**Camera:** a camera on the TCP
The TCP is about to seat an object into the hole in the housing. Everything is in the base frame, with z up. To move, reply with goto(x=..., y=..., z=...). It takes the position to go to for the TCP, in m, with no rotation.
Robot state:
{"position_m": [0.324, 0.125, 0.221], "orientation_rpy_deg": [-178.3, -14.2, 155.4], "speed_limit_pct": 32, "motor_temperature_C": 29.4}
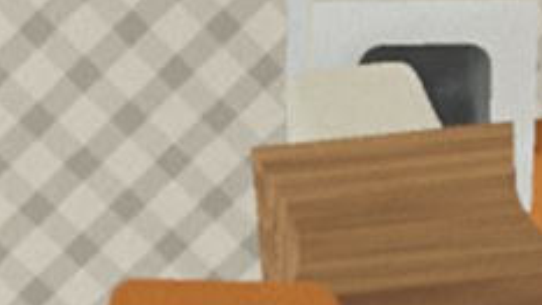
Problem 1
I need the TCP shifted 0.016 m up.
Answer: goto(x=0.324, y=0.125, z=0.237)
